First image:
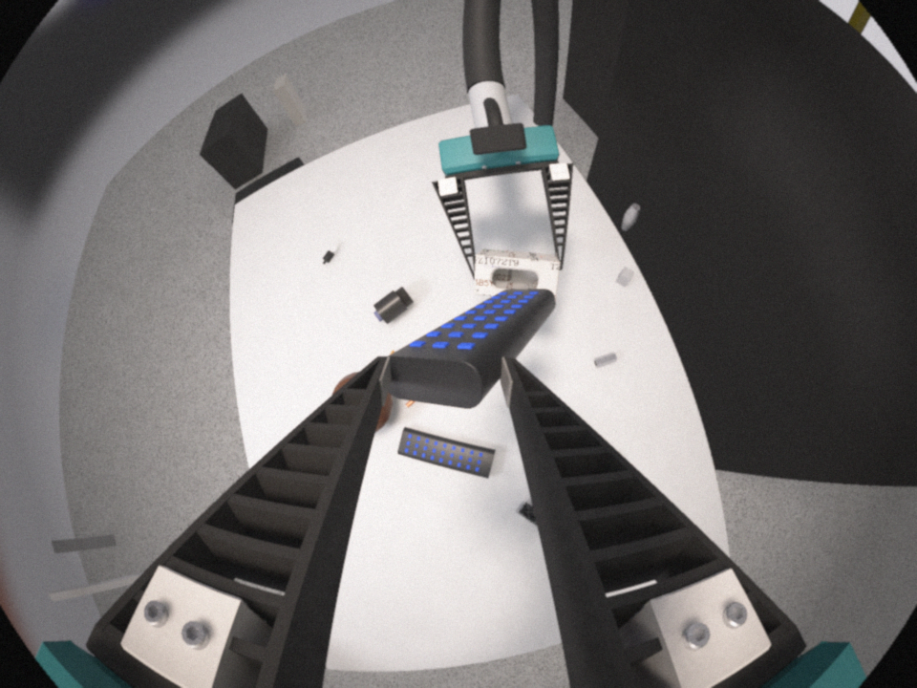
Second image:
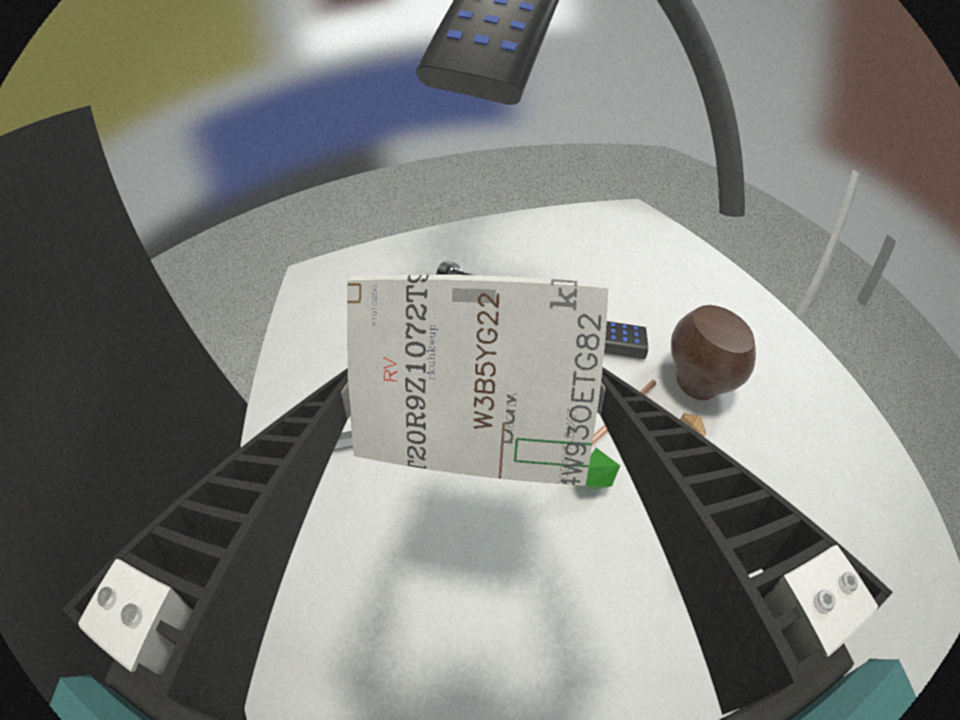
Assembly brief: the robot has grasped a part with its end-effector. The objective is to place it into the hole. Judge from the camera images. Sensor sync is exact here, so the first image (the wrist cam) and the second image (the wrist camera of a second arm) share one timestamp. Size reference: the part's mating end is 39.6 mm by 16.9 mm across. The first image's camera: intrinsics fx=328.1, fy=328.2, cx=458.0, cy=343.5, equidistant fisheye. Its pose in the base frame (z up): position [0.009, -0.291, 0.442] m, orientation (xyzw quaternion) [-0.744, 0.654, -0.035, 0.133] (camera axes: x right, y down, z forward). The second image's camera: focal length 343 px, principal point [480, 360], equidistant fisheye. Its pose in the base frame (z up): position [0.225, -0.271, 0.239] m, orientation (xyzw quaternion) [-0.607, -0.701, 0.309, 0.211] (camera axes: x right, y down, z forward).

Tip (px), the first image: [526, 301]
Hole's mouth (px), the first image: [515, 280]
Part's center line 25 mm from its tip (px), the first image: [515, 310]
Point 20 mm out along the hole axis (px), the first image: [514, 284]
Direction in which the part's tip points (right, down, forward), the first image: [0.44, -0.32, 0.84]
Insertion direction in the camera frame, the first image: [0.18, -0.38, 0.91]
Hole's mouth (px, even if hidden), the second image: [484, 279]
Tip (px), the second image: [467, 85]
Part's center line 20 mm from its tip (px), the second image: [484, 47]
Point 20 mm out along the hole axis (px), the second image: [486, 218]
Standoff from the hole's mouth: 7.3 cm
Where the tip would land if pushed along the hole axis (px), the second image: [457, 278]
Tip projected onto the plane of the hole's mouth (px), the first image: [525, 280]
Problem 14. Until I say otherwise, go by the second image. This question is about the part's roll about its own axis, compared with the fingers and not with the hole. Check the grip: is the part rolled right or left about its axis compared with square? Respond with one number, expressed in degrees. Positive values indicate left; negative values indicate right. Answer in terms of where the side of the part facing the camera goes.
-9
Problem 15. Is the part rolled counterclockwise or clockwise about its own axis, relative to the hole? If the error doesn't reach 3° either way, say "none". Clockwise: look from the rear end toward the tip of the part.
Counterclockwise
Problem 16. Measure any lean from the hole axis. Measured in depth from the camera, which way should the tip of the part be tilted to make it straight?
Toward the camera
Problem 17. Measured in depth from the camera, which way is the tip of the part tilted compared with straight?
Away from the camera
